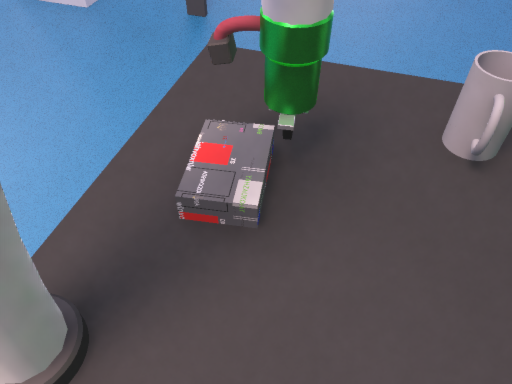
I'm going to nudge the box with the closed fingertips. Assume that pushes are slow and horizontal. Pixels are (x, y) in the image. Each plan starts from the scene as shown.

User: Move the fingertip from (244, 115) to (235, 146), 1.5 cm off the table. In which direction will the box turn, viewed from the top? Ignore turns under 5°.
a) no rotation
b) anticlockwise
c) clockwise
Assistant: a

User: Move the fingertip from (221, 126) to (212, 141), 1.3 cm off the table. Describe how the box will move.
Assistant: It slides, and turns counterclockwise by about 5° (seen from above).

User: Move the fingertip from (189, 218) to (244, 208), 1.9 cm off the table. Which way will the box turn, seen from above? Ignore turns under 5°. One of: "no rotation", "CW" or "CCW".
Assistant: CCW
